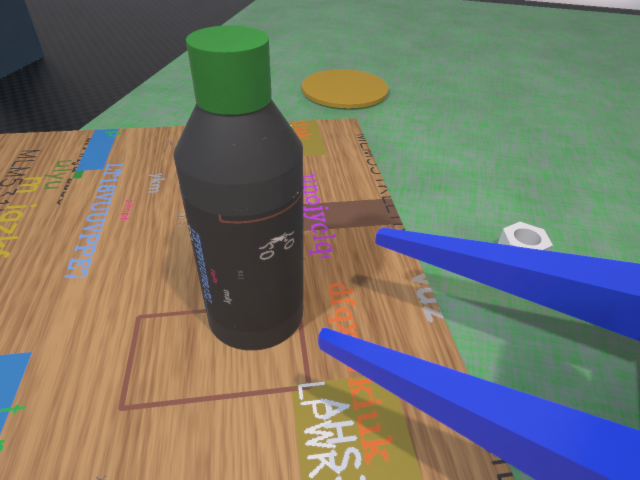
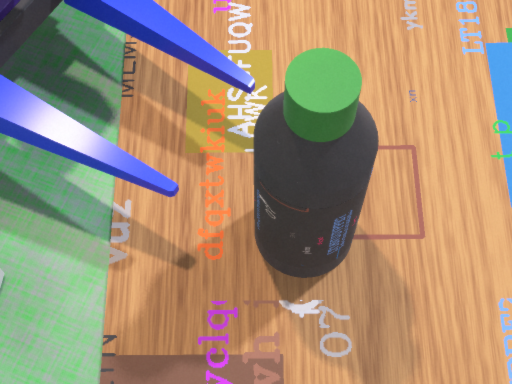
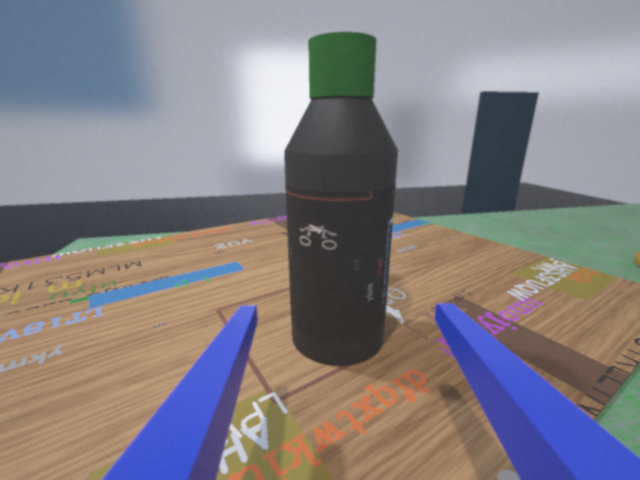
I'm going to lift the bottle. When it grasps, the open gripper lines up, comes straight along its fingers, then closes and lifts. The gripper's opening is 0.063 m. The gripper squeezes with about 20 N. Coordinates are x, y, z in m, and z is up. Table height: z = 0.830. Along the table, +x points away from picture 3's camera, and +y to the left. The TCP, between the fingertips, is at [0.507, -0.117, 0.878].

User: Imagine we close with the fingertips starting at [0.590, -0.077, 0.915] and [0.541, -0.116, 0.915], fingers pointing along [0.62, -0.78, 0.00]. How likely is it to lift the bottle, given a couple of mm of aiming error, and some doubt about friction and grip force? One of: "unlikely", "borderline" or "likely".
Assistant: unlikely
